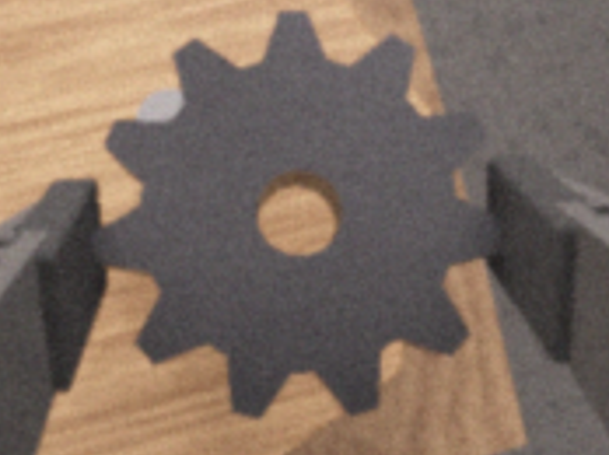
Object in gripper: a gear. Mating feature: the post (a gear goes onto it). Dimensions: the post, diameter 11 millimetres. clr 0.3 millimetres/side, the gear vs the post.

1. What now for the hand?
Swing the gear's tail end 4.7° to the right, pivoting on its leading end. Shift the gear 19.5 mm to the left and 17.6 mm toward the top of the picture. Then guide it straight on.
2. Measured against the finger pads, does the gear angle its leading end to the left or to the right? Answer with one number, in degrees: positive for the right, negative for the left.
0.0
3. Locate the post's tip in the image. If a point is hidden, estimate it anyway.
[169, 121]
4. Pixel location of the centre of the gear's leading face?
[296, 225]
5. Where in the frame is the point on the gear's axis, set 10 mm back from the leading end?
[298, 217]
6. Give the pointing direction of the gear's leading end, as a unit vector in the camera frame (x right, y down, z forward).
[-0.01, 0.09, 1.00]
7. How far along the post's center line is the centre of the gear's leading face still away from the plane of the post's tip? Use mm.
Can't tell exactly from nearly end-on: roughly 0 to 16 mm. A side view would settle it.
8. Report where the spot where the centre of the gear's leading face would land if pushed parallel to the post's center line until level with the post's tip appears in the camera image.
[290, 231]
